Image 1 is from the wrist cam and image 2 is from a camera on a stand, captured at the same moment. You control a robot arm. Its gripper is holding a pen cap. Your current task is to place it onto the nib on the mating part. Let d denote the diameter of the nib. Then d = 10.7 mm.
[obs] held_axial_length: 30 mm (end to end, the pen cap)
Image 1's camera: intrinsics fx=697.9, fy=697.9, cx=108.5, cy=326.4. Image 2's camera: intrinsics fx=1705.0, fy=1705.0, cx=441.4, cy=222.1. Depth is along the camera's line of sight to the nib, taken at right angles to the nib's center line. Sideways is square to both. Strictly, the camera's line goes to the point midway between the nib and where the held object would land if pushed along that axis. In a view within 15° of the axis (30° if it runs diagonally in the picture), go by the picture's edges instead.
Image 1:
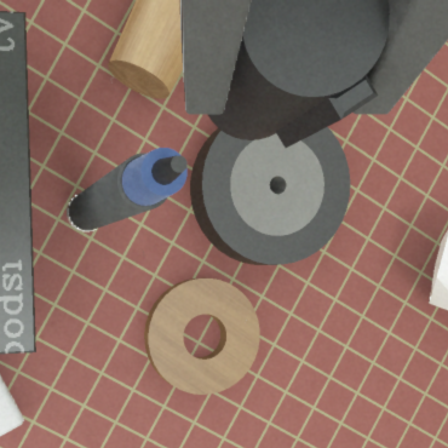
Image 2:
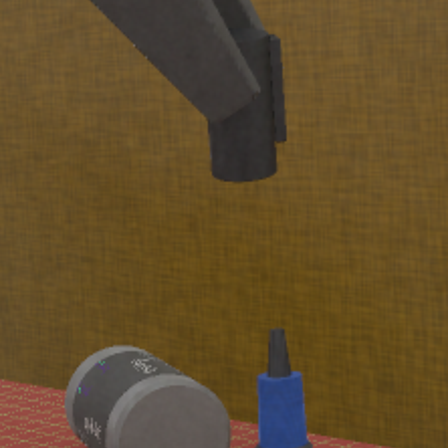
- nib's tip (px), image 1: x=179, y=164
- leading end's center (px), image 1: x=251, y=88
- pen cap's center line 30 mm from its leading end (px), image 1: x=314, y=21
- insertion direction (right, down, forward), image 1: [-0.20, -0.08, 0.98]
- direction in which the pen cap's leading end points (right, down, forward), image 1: [0.00, -0.12, 0.99]
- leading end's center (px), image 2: x=244, y=172
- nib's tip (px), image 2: x=276, y=329
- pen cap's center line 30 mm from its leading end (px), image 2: x=234, y=36
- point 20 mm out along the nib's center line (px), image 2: x=271, y=239
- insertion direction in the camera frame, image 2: [0.04, 0.99, 0.12]
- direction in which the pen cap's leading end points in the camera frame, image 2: [0.03, 0.95, 0.32]
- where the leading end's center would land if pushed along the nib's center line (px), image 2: x=253, y=329
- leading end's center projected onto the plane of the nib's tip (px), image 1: x=178, y=135
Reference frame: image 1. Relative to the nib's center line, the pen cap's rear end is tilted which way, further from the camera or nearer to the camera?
nearer
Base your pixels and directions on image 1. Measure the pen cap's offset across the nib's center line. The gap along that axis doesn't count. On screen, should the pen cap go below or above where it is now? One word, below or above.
below
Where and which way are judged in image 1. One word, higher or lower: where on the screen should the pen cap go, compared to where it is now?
lower
